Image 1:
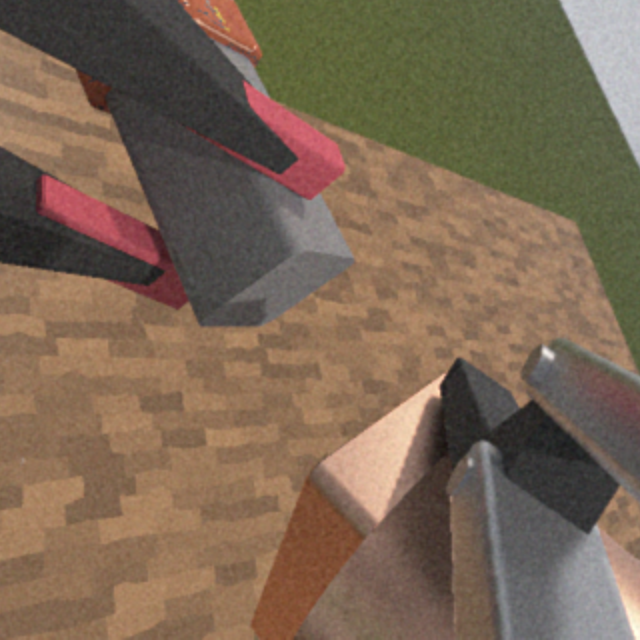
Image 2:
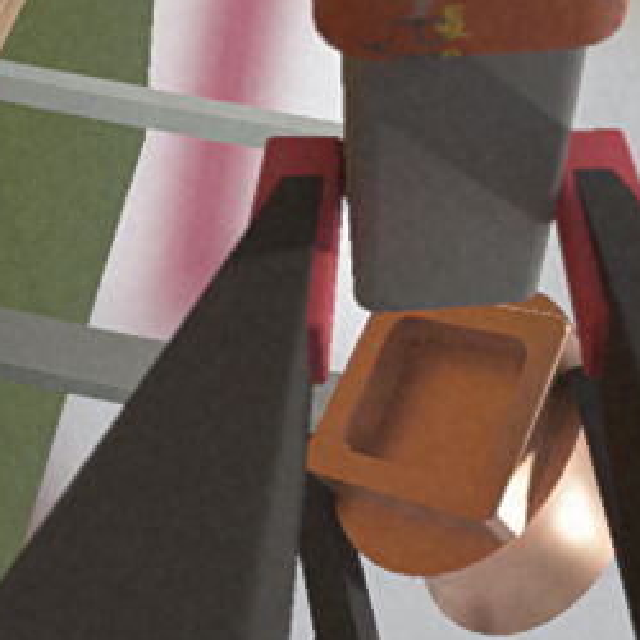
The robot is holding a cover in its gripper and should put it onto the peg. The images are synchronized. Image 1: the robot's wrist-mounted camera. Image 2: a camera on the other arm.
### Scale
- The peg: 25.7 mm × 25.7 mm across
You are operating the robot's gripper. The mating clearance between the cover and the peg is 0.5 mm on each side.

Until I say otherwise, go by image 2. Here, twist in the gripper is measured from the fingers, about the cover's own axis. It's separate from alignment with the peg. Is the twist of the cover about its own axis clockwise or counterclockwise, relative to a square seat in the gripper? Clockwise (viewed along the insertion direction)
Counterclockwise
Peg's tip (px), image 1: (280, 291)

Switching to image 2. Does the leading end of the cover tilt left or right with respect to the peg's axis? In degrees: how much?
Left, 22°

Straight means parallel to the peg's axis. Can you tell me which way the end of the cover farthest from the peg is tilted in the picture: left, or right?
Right
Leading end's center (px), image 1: (356, 491)
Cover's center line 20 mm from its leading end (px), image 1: (446, 584)
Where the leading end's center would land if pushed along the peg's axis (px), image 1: (262, 288)
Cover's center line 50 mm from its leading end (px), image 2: (516, 494)

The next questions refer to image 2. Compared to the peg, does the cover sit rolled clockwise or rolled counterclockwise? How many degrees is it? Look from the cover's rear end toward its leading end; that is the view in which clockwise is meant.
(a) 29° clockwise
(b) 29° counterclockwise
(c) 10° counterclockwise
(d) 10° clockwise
b
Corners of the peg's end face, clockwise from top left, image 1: (192, 327), (301, 249), (359, 259), (263, 327)
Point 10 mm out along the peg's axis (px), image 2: (435, 267)
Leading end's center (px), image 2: (434, 394)
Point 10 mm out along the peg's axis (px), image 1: (302, 337)
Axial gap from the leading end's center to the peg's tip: 38.4 mm
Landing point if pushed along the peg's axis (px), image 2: (446, 275)

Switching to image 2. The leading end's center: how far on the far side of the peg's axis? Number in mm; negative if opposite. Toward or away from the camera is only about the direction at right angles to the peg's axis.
-7.4

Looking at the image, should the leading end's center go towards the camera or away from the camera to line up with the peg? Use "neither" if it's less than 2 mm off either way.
Away
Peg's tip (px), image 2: (438, 230)
